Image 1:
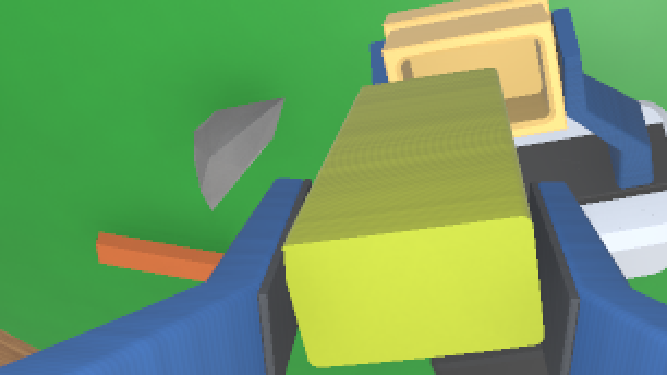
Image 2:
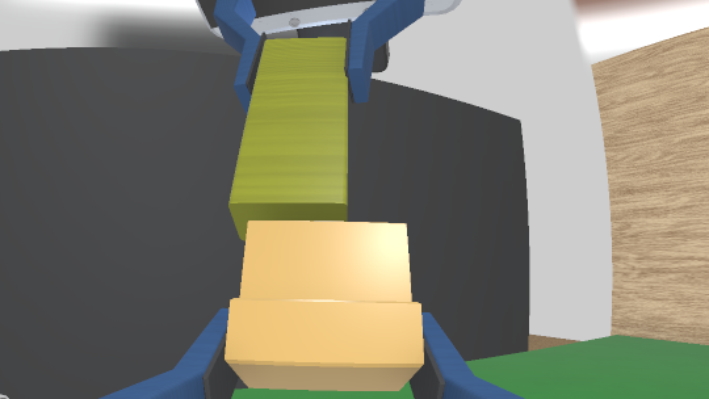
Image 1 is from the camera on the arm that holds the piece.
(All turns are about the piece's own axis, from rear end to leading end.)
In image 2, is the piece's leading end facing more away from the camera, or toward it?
Toward
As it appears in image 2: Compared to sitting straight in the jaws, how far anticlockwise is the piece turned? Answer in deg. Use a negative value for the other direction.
-10
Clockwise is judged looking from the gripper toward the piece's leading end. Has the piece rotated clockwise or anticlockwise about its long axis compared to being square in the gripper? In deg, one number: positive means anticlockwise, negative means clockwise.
10
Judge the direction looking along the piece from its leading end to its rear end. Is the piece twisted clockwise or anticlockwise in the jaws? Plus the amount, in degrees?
Clockwise, 10 deg
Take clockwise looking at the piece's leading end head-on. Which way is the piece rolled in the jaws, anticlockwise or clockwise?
Clockwise
